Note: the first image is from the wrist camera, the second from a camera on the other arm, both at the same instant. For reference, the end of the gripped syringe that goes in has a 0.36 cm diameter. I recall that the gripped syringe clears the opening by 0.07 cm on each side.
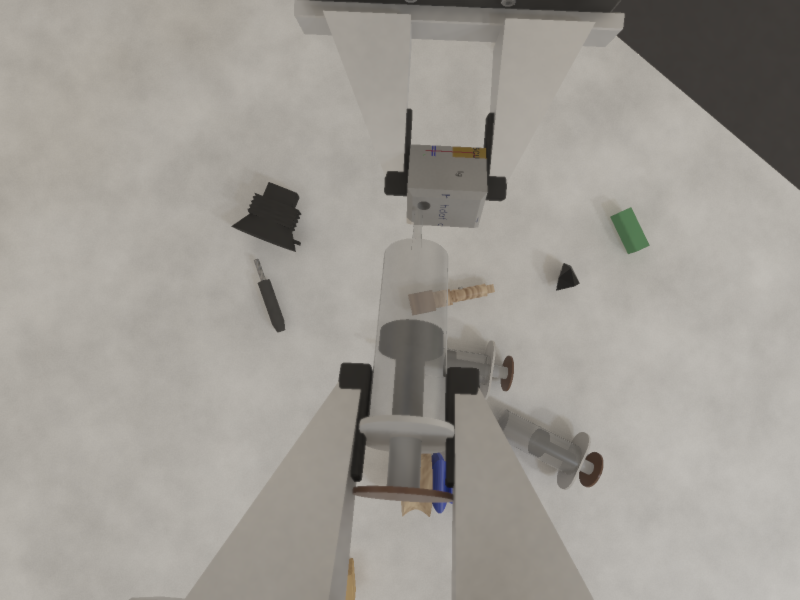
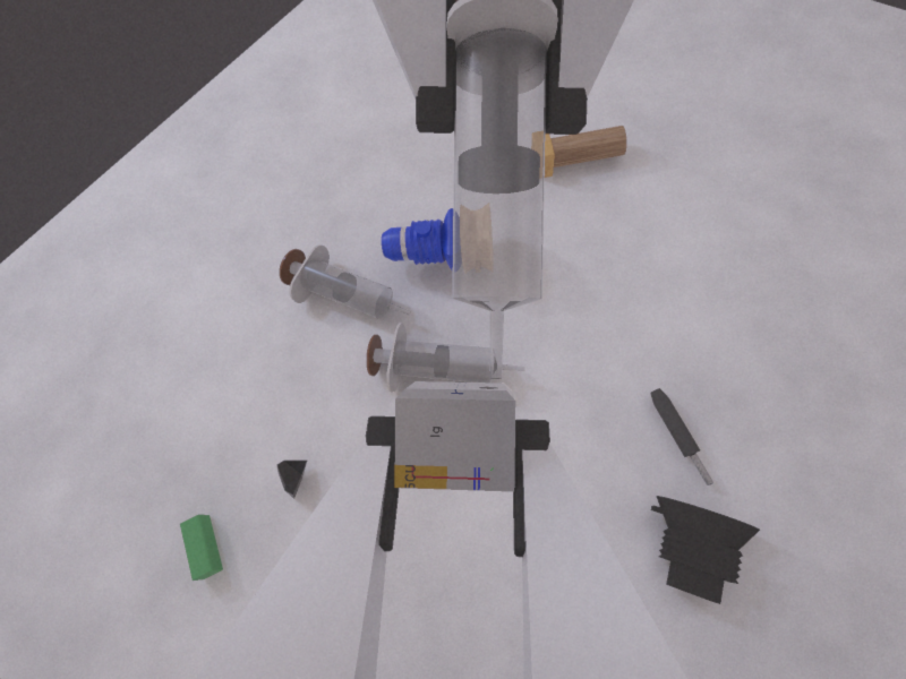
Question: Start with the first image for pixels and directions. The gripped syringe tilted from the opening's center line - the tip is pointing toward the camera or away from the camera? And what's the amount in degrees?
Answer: away, 1°
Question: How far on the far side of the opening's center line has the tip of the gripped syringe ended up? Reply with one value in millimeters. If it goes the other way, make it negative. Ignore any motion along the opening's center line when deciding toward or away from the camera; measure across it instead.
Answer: 1.0
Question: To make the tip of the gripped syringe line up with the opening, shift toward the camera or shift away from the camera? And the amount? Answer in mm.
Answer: toward, 1.0 mm
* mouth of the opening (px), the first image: (423,205)
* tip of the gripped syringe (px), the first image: (418,212)
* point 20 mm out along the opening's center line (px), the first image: (421,250)
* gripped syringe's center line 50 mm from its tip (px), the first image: (411,336)
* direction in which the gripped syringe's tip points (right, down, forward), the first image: [0.06, -0.88, 0.47]
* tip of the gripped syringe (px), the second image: (495,378)
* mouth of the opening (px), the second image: (488,387)
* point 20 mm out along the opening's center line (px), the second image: (489,308)
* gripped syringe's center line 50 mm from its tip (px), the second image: (498,179)
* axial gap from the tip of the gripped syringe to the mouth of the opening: 2.3 mm
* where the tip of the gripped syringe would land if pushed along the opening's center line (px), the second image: (495,387)
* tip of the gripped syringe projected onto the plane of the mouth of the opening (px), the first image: (418,207)
